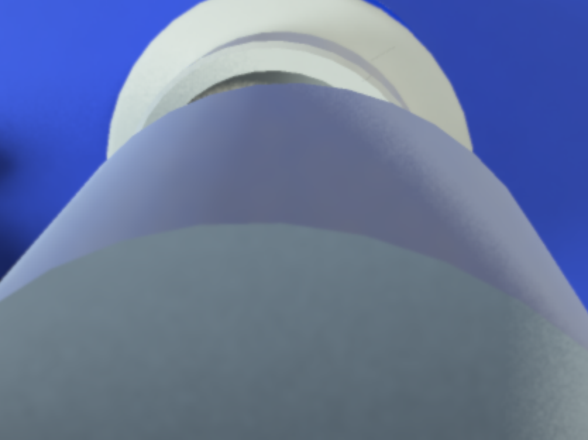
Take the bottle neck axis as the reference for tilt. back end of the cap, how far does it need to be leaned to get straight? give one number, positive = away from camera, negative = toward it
-3.5°
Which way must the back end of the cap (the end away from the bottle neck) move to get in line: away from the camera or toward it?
Toward it
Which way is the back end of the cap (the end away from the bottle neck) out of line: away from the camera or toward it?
Away from the camera
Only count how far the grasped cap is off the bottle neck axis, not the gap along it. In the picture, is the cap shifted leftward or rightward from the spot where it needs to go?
It's shifted rightward.
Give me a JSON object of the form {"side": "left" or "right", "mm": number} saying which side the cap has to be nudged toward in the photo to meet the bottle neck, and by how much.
{"side": "left", "mm": 6.1}
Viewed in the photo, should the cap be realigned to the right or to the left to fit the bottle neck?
Left
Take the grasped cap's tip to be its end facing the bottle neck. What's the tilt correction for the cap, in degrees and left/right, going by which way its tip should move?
2.6° right
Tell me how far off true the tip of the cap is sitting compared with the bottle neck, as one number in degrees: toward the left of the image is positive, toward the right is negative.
2.6°
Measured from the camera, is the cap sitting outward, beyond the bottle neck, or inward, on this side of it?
Outward
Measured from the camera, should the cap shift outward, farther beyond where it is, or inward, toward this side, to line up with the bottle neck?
Inward
